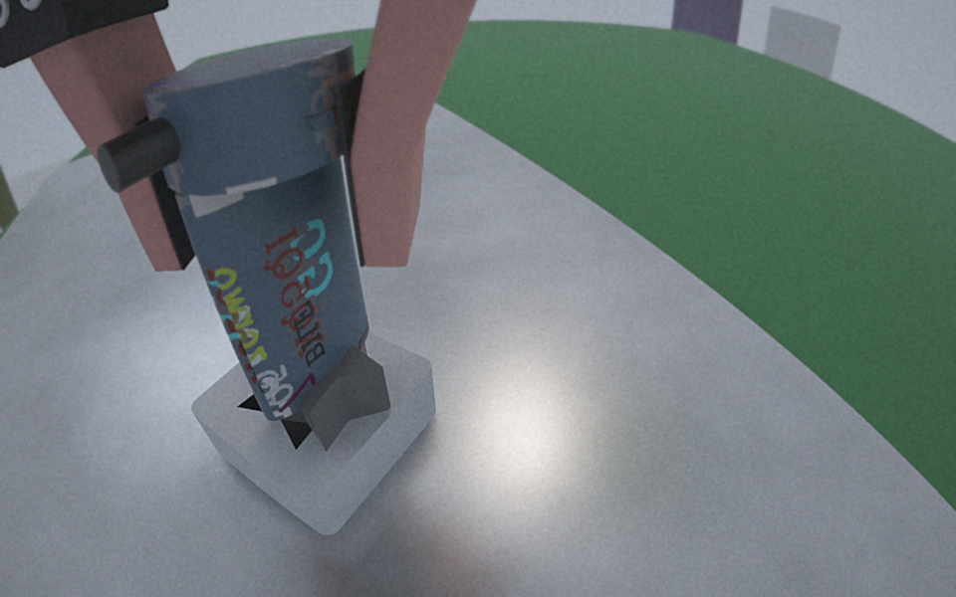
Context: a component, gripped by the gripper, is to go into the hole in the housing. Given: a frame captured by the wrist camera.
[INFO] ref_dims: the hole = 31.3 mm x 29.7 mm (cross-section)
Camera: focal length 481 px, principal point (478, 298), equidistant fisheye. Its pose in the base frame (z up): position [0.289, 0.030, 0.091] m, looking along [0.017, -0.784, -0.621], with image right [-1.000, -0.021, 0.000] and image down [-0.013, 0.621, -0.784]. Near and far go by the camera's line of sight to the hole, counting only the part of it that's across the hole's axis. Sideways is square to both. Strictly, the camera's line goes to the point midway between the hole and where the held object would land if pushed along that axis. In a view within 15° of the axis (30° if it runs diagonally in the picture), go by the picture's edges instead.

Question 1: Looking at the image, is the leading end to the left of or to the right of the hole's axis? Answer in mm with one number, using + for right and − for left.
3.9
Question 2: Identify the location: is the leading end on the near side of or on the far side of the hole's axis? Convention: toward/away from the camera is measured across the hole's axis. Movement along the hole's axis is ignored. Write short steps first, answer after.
Leading end at (330, 400), hole at (306, 387)
Gap along the axis ≈ 0.2 mm
Pushed straight in, it lands at (330, 400)
Its miss has a component of 20.1 px to the near side
Scale that way ≈ 3.44 px/mm
Offset = 20.1 / 3.44 = 5.8 mm
Answer: Near side
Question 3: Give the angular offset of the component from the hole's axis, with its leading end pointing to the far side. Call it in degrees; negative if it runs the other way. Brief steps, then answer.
If it were straight, the component would be seen about 42° from end-on
It's seen about 42° from end-on
Its top leans 42 - 42 = 0°
Answer: 0
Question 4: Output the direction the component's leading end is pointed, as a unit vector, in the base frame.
[0.00, 0.00, -1.00]
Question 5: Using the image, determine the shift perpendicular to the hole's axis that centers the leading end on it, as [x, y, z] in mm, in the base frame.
[6.3, -3.2, 0.0]
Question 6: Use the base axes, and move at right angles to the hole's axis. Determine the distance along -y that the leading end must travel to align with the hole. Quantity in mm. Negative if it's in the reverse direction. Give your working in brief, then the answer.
Move right ≈ -3.9 mm, along [-0.87, -0.49, 0.00]
Move to the far side ≈ 5.9 mm, along [0.49, -0.87, 0.00]
y: -3.9 × -0.49 + 5.9 × -0.87 = -3.2 mm
Answer: 3.2
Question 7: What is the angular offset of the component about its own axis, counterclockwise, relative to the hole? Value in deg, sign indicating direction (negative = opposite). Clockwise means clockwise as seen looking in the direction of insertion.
3
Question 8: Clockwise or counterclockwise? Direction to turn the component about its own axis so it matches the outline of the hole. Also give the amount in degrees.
3 deg clockwise
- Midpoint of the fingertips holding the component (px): (284, 236)
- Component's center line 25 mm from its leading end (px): (301, 307)
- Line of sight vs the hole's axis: 45 deg
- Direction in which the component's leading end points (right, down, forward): [0.00, 0.78, 0.62]
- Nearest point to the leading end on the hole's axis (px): (306, 386)
